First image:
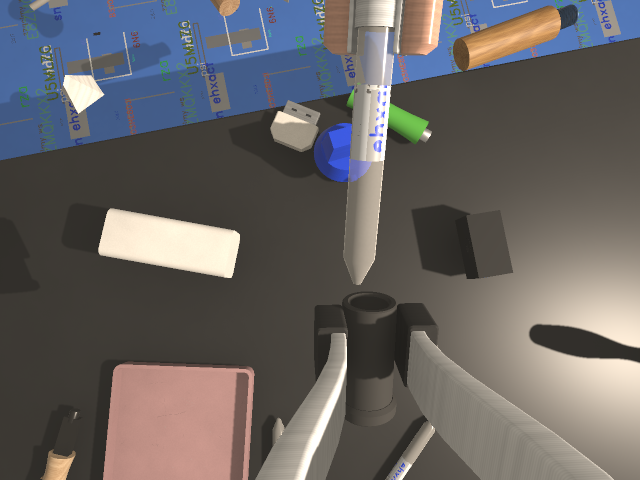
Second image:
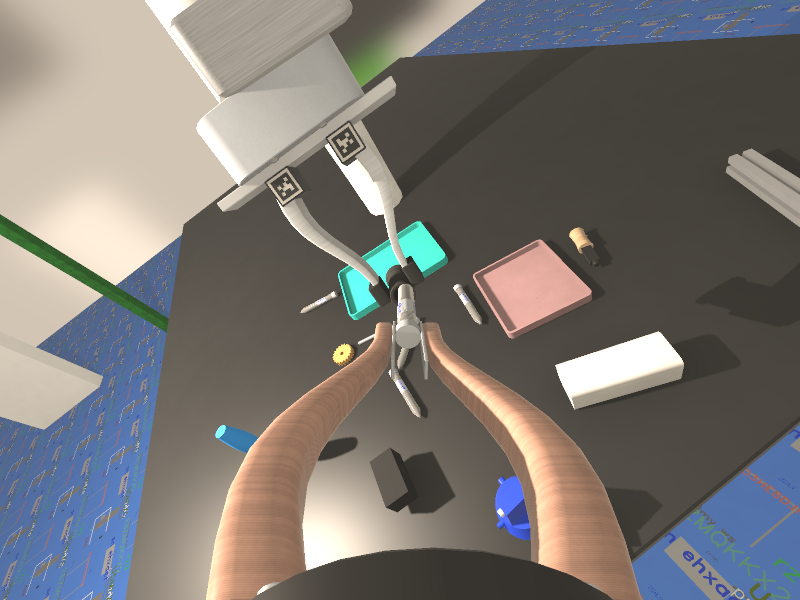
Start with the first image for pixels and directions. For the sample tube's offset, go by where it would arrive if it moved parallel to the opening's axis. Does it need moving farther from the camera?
Yes.
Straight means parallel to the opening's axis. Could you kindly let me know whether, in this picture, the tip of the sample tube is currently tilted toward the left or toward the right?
The tip is tilted toward the left.
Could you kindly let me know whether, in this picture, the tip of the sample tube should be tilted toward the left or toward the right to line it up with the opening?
The tip should be tilted toward the right.
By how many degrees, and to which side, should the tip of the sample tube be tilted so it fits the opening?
2.8° to the right
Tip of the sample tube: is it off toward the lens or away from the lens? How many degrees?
Away from the lens, 4.6°
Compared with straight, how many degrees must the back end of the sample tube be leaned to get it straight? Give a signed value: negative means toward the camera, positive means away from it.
+4.6°
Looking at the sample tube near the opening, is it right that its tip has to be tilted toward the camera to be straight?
Yes
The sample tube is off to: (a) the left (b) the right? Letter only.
a
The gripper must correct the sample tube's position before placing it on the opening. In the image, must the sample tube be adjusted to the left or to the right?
To the right
